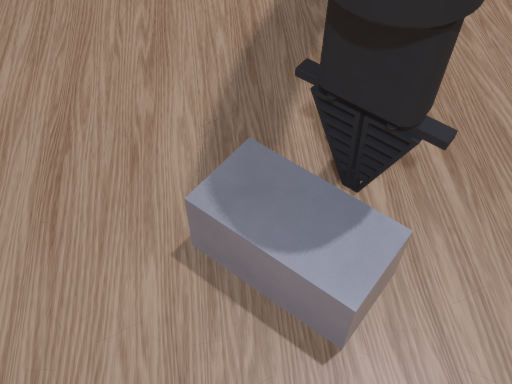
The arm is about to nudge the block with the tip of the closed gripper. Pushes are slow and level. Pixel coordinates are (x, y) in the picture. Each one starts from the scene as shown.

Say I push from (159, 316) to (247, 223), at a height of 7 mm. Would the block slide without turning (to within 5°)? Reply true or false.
false

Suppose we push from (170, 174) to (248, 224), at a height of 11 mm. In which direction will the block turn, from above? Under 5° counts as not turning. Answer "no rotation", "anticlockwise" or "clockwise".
no rotation

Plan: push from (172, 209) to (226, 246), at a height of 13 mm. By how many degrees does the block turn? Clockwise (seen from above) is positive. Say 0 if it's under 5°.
-13
